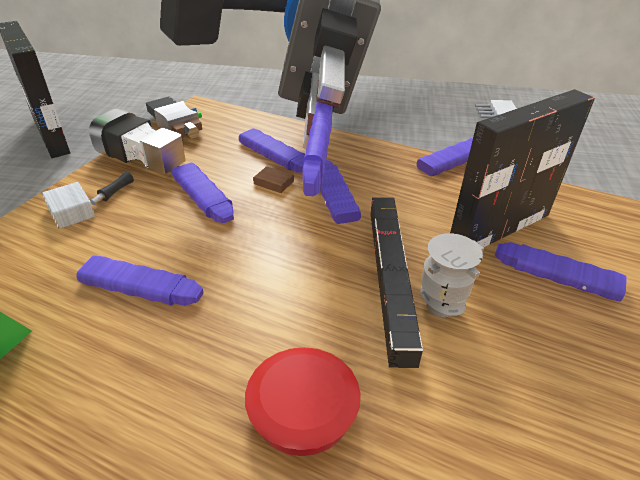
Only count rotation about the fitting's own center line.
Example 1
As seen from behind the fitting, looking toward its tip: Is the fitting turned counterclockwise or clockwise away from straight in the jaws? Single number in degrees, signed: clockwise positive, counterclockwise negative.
15
